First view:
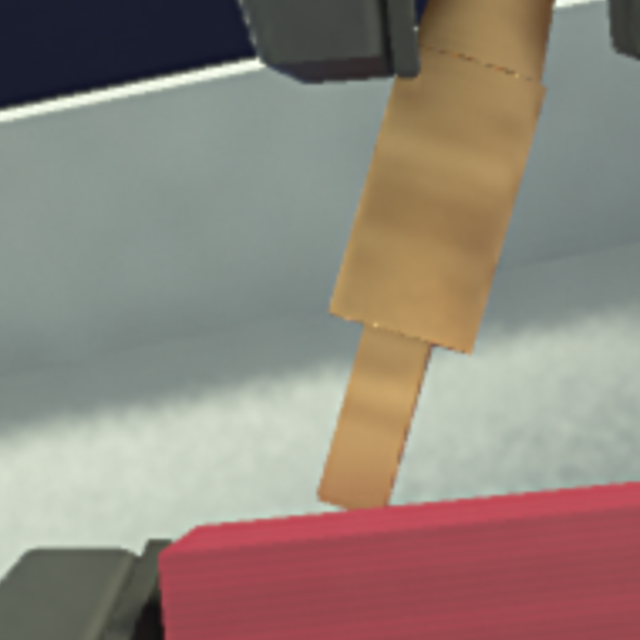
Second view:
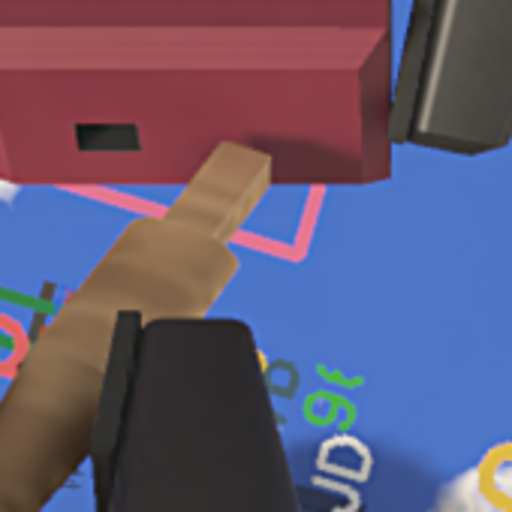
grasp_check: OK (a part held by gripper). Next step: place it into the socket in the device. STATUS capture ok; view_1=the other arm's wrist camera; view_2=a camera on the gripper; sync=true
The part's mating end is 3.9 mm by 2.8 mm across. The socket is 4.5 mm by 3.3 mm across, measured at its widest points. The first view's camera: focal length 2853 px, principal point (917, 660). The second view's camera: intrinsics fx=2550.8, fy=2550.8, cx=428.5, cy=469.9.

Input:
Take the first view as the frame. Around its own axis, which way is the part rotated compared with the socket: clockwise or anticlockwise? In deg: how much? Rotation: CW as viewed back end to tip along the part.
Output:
clockwise, 2 degrees

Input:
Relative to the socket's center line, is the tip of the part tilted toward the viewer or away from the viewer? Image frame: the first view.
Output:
away

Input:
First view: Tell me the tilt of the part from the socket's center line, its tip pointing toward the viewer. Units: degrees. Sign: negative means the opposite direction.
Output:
-17

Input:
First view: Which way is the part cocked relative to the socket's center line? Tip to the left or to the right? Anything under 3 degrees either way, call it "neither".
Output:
left
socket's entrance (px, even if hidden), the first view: (532, 531)
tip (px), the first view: (350, 509)
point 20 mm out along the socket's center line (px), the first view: (494, 218)
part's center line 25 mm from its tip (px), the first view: (465, 102)
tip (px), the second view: (247, 161)
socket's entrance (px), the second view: (107, 138)
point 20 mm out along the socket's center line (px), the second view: (89, 369)
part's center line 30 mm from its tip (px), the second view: (53, 416)
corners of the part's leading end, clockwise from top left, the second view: (226, 141), (270, 155), (268, 181), (226, 167)
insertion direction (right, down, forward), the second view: [0.00, -0.88, 0.48]
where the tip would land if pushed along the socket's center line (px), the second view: (249, 135)
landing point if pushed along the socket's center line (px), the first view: (354, 547)

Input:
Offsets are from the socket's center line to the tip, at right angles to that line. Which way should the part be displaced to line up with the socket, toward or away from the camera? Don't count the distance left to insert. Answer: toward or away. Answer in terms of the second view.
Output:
away

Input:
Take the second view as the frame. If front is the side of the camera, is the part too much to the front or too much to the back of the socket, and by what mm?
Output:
Too much to the front, 1.7 mm.

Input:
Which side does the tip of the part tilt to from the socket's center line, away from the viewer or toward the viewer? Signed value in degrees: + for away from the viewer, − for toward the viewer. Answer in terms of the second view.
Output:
15
